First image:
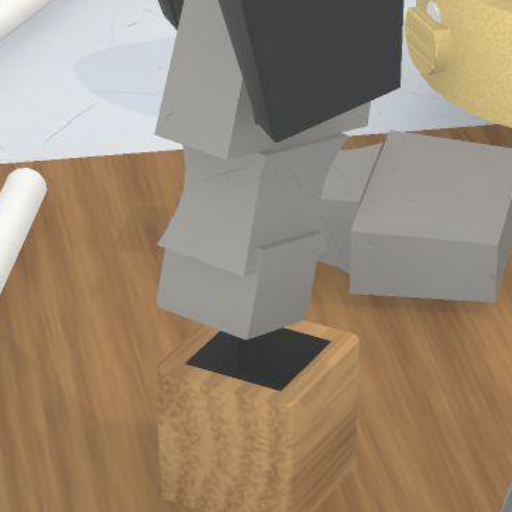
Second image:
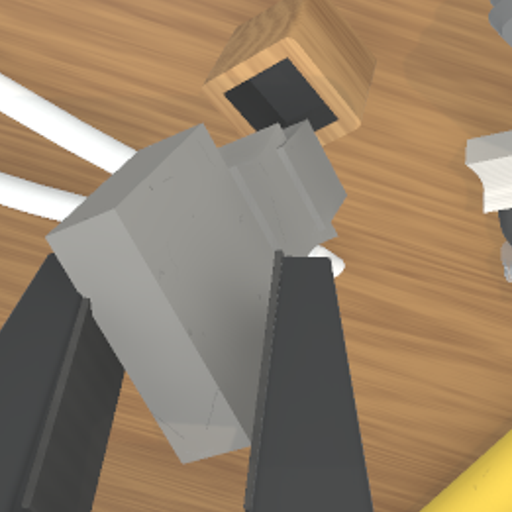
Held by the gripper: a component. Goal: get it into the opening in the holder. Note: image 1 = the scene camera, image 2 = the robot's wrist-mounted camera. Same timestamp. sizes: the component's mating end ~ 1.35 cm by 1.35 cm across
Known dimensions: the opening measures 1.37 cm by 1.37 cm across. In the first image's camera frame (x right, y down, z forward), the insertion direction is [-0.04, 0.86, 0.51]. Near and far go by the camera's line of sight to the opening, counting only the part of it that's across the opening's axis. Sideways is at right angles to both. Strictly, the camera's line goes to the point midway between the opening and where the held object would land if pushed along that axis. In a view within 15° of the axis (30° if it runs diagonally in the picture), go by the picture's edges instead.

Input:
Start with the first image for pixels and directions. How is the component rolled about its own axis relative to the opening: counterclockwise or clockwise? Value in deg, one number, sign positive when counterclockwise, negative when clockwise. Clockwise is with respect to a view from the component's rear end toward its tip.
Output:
-5
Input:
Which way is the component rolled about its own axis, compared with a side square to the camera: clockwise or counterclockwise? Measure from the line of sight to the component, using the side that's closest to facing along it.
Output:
Clockwise
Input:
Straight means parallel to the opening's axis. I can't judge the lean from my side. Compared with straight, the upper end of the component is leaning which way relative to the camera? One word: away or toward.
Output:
away
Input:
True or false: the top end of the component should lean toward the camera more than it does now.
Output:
True
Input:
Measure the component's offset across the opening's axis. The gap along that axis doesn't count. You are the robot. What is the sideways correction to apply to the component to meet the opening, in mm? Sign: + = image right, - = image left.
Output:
+3 mm
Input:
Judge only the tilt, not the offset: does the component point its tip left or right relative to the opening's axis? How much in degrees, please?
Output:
Left, 10°
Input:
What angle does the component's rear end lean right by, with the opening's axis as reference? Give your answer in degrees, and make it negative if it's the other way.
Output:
+10
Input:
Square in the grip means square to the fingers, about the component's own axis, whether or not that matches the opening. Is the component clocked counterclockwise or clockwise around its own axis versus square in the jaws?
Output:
Counterclockwise
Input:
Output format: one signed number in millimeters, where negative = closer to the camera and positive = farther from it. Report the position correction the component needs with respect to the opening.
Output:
6
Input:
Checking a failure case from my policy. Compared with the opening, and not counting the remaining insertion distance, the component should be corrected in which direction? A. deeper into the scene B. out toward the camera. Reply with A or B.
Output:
A
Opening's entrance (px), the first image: (258, 352)
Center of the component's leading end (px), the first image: (231, 314)
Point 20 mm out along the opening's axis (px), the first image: (259, 212)
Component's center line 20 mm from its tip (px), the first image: (259, 159)
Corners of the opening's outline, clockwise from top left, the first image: (184, 363), (237, 314), (331, 341), (281, 391)
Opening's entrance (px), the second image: (280, 106)
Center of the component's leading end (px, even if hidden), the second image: (292, 170)
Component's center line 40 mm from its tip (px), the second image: (170, 318)
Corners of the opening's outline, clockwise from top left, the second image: (222, 93), (287, 57), (339, 119), (274, 152)
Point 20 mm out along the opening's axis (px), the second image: (247, 186)
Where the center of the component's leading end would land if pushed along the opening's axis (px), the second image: (304, 136)
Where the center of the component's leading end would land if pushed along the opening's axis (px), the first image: (231, 376)
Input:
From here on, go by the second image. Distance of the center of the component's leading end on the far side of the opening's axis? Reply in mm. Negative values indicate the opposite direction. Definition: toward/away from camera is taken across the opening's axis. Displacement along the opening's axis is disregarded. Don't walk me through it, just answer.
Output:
+4
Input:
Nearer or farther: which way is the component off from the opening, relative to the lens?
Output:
Farther
